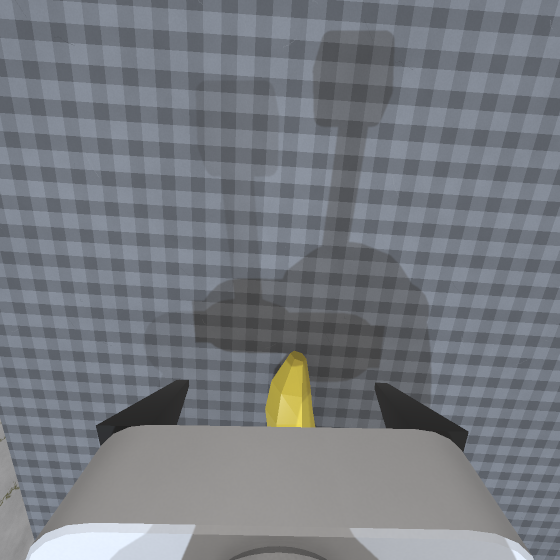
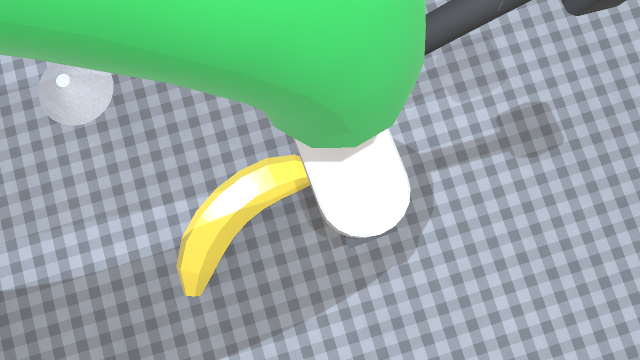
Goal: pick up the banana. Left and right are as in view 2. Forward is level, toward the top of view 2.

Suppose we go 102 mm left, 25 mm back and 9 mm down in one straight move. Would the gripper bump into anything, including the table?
No
